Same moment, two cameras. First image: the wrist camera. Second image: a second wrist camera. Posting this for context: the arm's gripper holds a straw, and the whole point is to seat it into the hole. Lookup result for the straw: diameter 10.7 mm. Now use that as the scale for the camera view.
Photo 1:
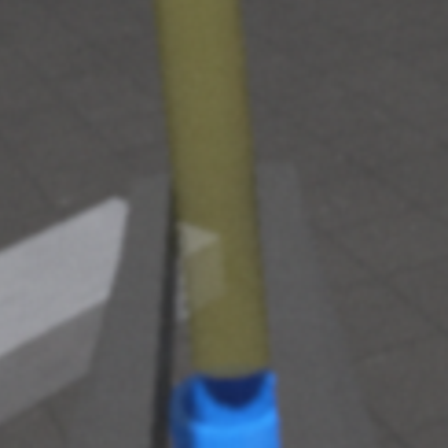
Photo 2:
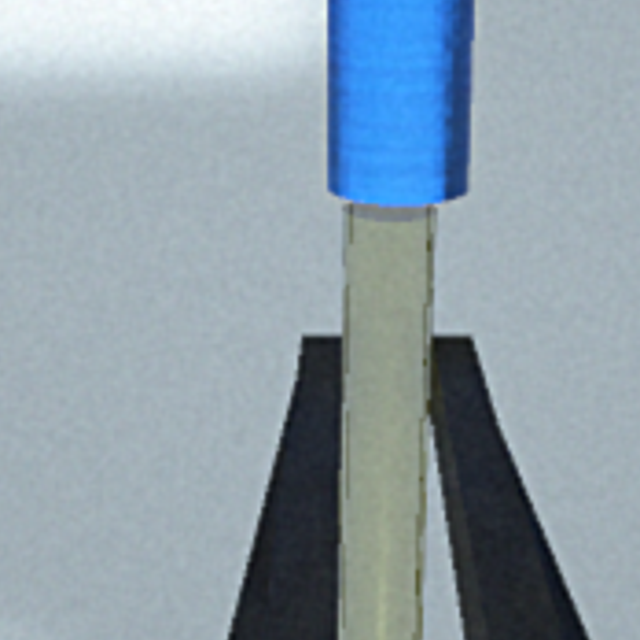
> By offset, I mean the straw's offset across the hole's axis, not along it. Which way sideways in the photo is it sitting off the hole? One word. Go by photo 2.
left
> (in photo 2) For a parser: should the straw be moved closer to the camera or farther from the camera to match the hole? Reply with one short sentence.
It should be moved closer to the camera.
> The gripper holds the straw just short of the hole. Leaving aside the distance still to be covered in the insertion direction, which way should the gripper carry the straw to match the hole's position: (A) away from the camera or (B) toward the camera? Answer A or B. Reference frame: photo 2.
B
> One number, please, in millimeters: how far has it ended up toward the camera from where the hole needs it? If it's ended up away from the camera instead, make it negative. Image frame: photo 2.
-4.1 mm
